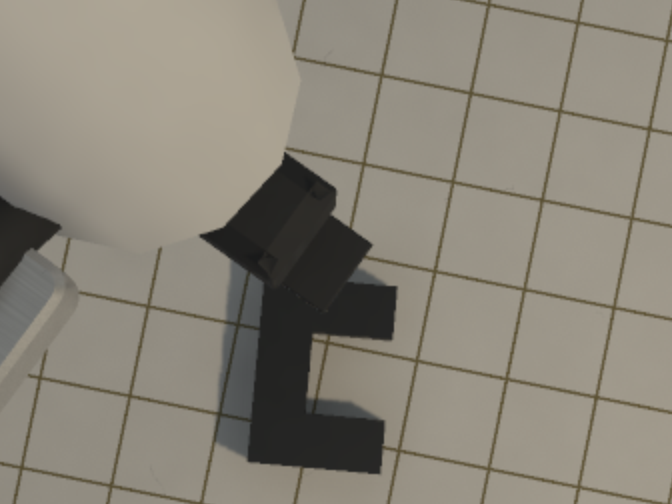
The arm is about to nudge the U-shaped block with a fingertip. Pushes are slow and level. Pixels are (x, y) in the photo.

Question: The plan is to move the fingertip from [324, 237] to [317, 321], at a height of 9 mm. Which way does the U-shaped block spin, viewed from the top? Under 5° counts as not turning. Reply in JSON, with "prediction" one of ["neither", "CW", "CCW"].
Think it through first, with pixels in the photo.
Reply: In the photo, it goes mostly down.
The center of mass is at [313, 373].
The push's line passes through the center of mass.
Pushing down, through the center of mass, slides it with almost no turn.
Answer: {"prediction": "neither"}
